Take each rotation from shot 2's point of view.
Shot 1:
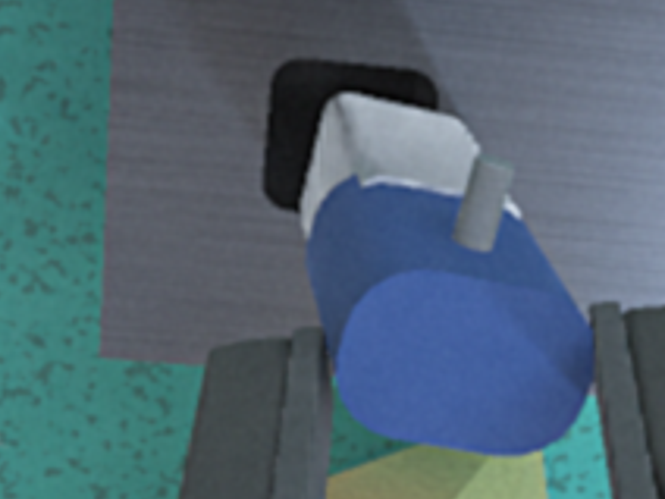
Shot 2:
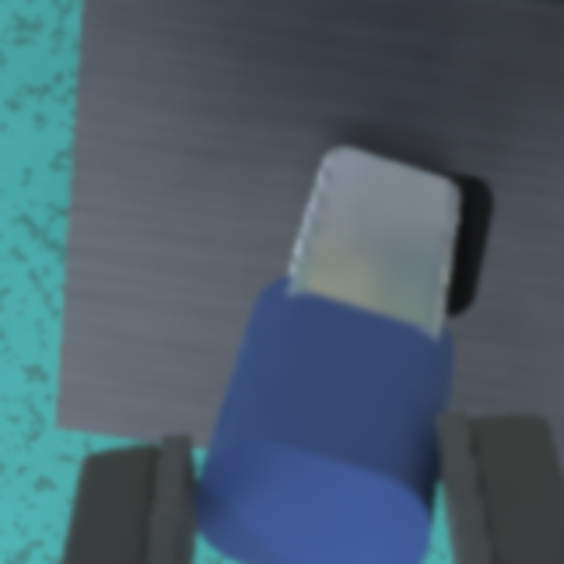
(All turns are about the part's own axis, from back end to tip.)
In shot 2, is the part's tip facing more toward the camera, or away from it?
Away

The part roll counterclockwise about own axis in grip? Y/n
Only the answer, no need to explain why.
No

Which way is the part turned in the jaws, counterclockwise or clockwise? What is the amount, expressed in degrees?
20.5° clockwise

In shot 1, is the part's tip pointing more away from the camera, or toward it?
Away
